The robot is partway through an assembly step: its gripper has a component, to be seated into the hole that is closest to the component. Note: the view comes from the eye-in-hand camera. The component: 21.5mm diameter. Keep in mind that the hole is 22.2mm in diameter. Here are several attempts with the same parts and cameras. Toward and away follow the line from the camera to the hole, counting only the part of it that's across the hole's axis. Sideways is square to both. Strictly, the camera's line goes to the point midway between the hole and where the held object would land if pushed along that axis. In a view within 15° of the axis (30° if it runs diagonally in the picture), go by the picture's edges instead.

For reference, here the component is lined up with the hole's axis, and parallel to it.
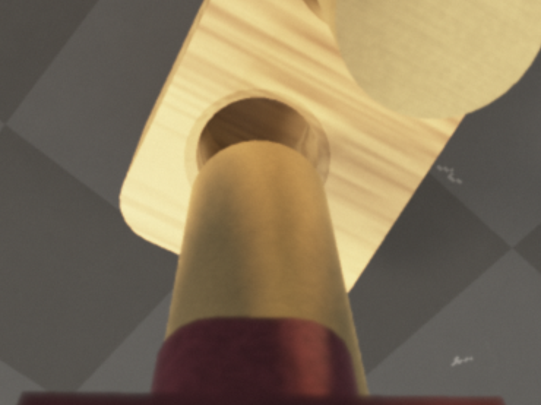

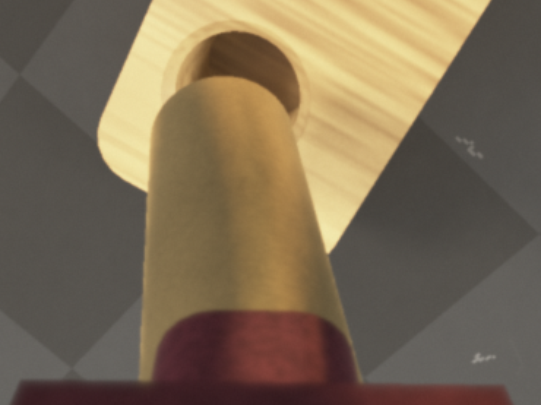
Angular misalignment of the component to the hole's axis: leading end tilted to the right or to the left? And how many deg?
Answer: 14° left

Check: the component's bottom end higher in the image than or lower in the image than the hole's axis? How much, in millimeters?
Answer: 2.2 mm lower

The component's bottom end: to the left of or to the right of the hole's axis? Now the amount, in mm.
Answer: 1.8 mm right
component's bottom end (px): (222, 144)
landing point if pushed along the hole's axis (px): (245, 112)

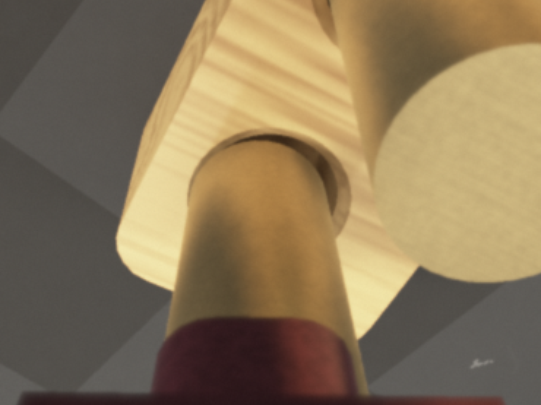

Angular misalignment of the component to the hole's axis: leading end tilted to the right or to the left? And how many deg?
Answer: 0°

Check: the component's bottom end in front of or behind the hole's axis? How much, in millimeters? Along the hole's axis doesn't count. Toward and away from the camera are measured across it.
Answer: 0.8 mm in front

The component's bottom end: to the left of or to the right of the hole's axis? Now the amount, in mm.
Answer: 1.8 mm left
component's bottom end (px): (258, 206)
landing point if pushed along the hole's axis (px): (258, 198)

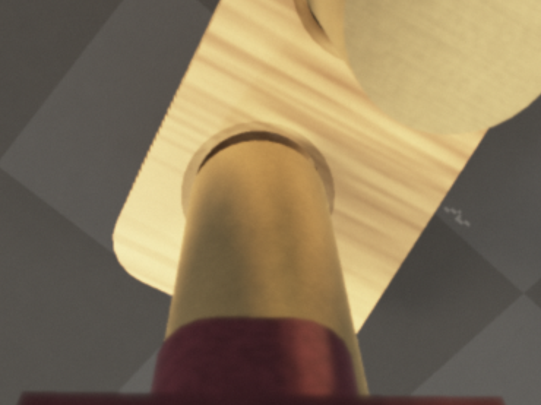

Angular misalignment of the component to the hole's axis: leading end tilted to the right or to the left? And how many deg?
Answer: 0°

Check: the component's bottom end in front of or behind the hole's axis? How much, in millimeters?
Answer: 2.2 mm in front
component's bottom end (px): (258, 206)
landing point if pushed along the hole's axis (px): (257, 185)

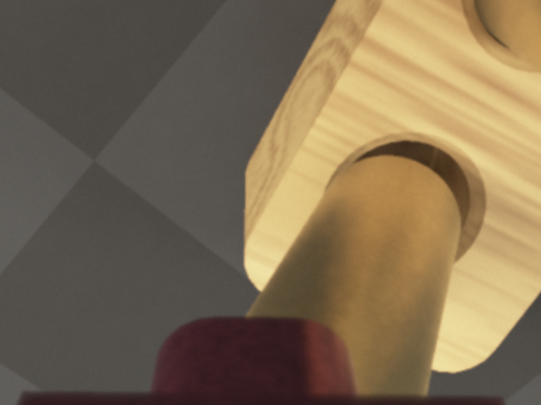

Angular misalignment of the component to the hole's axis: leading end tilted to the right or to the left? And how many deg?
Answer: 16° right

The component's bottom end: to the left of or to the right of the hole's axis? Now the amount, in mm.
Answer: 2.7 mm left
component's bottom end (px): (388, 223)
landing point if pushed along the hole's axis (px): (384, 212)

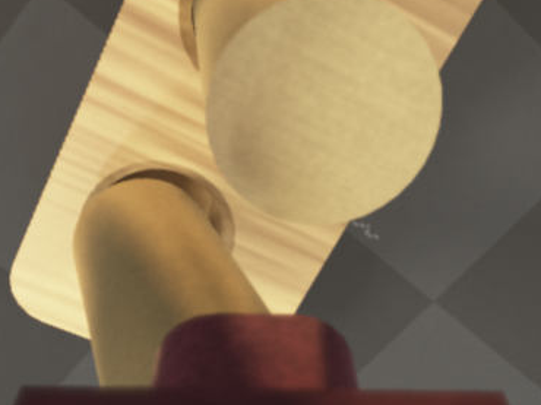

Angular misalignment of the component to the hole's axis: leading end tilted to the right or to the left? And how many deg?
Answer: 11° left

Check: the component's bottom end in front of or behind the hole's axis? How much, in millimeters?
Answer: 1.9 mm in front

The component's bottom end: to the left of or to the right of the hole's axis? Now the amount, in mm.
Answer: 2.3 mm left
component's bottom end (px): (142, 244)
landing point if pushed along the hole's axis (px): (144, 224)

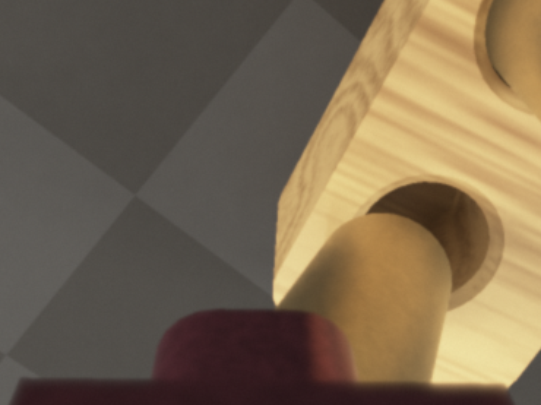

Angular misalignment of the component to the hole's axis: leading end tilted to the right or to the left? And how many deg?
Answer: 11° right

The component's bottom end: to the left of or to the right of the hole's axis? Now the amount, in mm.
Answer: 7.6 mm left
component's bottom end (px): (382, 279)
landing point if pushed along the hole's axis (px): (377, 256)
